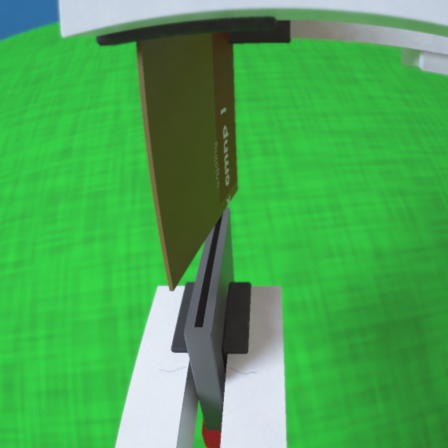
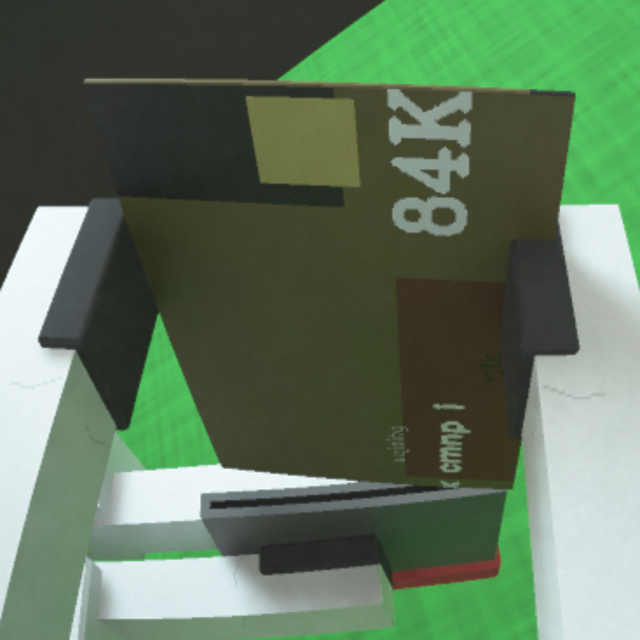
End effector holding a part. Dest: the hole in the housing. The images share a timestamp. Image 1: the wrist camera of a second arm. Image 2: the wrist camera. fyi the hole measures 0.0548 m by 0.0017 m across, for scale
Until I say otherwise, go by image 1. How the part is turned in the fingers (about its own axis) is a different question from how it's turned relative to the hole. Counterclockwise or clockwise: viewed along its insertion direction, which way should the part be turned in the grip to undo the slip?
It should be turned counterclockwise in the grip.

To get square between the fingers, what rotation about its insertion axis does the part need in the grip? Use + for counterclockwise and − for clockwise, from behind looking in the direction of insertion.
4°

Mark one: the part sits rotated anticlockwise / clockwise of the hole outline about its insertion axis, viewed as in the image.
clockwise

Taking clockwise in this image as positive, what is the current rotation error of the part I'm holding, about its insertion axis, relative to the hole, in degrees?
+11°

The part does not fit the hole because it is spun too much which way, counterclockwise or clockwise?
clockwise

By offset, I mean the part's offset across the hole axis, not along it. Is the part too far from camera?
Yes

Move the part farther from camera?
No
